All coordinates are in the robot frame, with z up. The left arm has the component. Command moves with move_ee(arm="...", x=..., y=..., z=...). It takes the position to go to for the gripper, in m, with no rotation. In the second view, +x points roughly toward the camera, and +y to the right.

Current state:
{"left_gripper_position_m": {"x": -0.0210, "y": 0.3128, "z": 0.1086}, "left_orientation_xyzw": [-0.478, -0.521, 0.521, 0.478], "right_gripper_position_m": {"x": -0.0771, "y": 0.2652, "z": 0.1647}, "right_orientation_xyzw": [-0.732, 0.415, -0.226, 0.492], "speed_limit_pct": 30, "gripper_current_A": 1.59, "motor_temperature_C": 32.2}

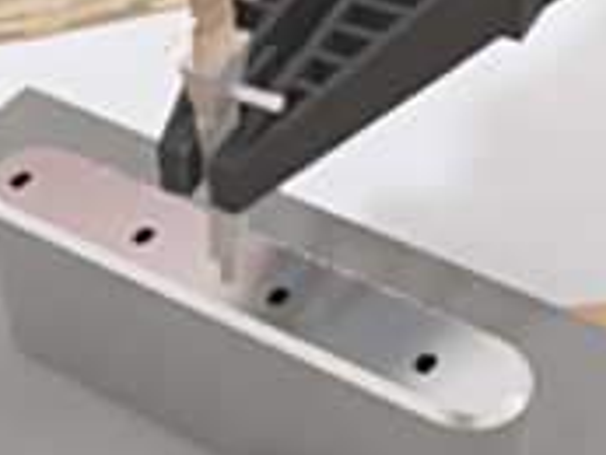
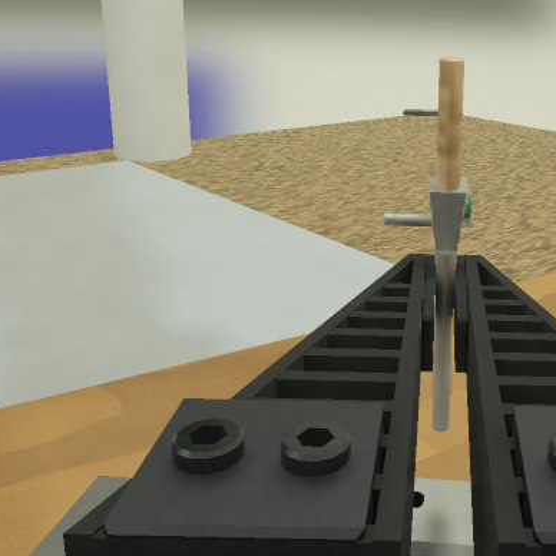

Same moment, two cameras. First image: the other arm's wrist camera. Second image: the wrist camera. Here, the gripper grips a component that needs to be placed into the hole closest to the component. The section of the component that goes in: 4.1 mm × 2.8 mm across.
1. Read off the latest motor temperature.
32.2 C
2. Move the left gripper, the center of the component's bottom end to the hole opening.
move_ee(arm="left", x=-0.0138, y=0.3095, z=0.0994)
